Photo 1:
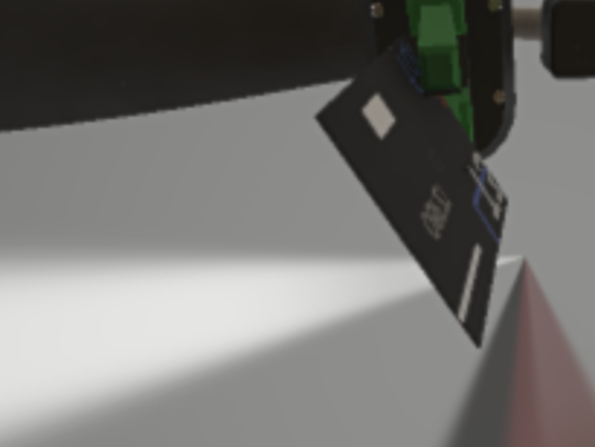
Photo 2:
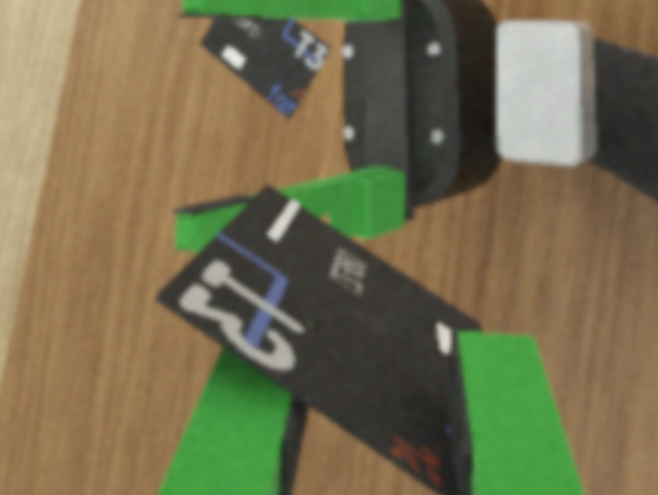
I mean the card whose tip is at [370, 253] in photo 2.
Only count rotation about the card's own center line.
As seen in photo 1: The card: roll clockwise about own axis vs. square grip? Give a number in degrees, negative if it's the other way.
-28
